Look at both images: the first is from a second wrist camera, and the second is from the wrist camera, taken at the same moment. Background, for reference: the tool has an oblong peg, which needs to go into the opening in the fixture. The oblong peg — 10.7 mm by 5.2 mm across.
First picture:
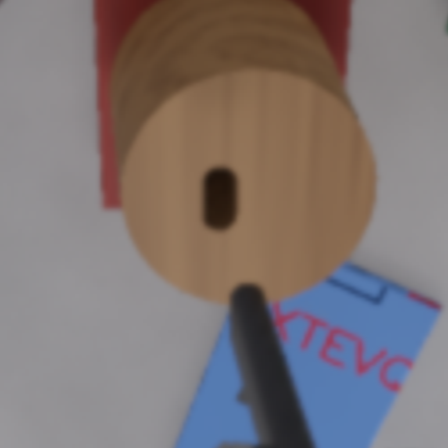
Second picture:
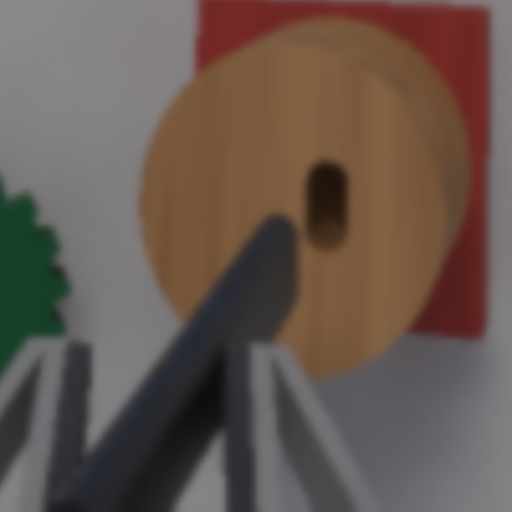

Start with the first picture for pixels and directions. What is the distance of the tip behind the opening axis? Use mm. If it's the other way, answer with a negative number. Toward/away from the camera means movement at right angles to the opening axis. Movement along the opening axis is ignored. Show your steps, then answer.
The first picture: tip at [247, 317], opening at [219, 199]
The second picture: tip at [277, 263], opening at [326, 206]
Let g be the gap along the axis, d the offset away from the first picture's camera, and s the offset to the right in the first picture
s ≈ 0.0 mm
In the first picture it looks 16.6 mm out along the axis: 0.46 g + 0.89 d = 16.6
In the second picture it looks 8.3 mm out along the axis: 0.23 g - 0.59 d + 0.78 s = 8.3
Solving: g = 36.1 mm, d = 0.0 mm
Answer: 0.0
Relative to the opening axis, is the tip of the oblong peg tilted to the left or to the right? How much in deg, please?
2° left
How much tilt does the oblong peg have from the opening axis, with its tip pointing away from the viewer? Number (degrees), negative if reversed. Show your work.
Tip at [247, 317]
30 mm back along its center line: [281, 429]
If it were straight, that would be at [277, 446]
The difference has a component of 15.0 px toward the viewer
At about 6.51 px/mm, that's 15.0 / 6.51 = 2.3 mm
Its back end leans asin(2.3 / 30) = 4° that way, so its tip points away from the viewer
Answer: +4
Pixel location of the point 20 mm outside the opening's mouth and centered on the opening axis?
[234, 260]
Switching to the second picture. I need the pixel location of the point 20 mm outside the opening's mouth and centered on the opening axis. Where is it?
[301, 235]
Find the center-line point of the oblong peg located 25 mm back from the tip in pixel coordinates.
[230, 334]
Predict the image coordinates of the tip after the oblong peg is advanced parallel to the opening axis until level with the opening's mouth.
[326, 207]
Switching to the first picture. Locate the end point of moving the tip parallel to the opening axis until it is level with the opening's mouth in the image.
[219, 198]
